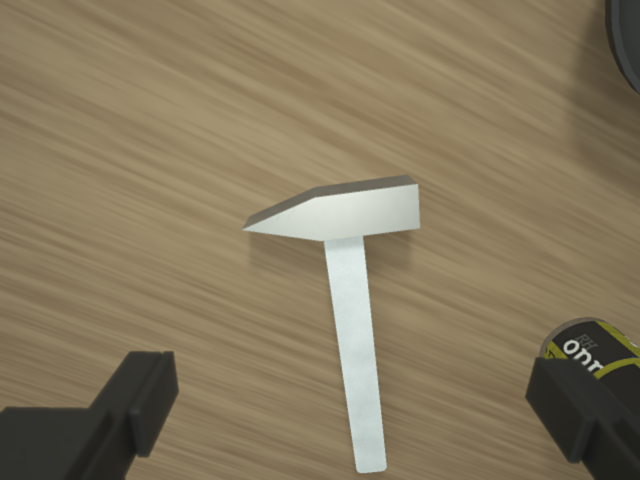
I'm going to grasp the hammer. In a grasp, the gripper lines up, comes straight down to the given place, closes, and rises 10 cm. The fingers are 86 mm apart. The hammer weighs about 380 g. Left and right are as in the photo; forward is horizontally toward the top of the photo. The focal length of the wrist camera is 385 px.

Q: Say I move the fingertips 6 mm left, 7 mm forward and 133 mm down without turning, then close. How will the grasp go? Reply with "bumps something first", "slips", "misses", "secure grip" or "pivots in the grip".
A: bumps something first

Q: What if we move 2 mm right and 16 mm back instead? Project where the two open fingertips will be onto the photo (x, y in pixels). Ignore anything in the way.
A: (194, 421) and (525, 426)
